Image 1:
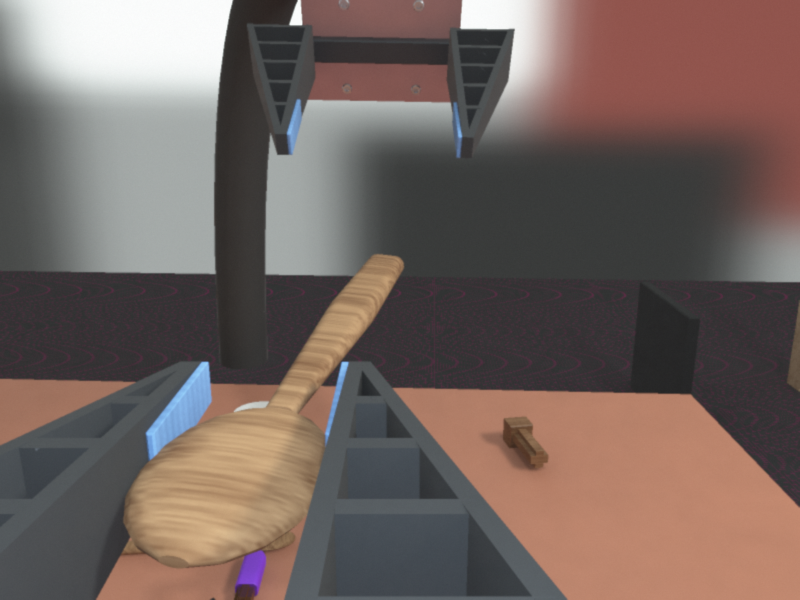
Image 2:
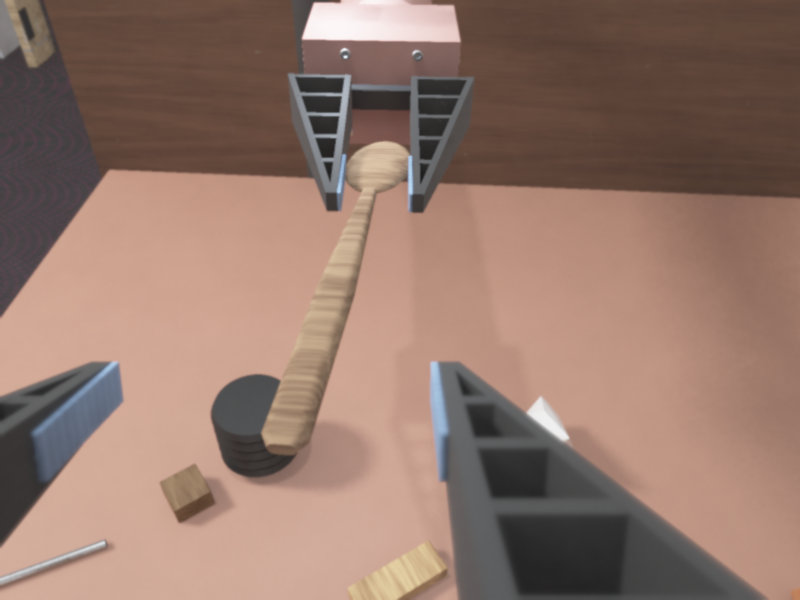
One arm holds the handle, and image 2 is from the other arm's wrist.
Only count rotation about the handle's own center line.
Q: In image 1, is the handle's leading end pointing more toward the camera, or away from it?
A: away
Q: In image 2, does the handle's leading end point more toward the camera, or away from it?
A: toward
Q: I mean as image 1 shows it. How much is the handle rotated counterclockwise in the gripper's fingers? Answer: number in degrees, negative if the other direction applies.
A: -4.8
